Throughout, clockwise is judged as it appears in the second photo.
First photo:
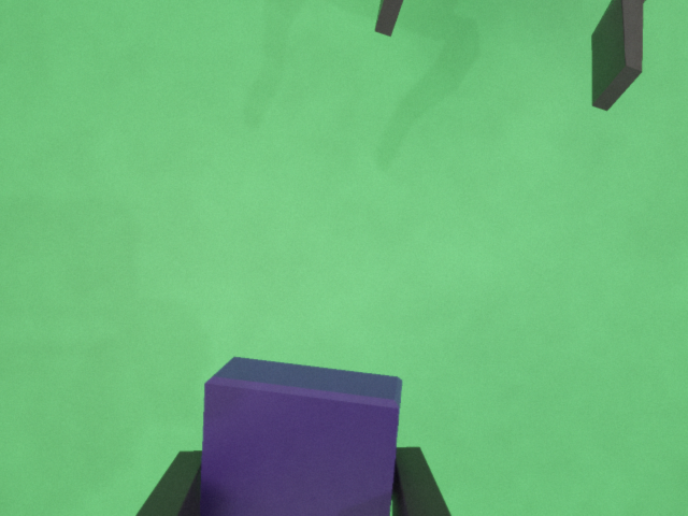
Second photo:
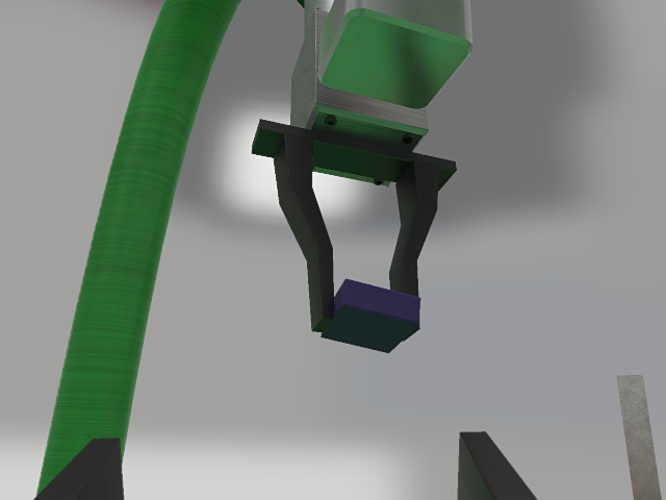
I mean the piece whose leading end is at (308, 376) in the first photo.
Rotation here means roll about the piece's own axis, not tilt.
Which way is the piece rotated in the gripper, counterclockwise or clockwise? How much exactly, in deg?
10° clockwise

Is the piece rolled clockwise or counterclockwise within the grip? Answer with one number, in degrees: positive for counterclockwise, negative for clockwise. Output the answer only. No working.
-10
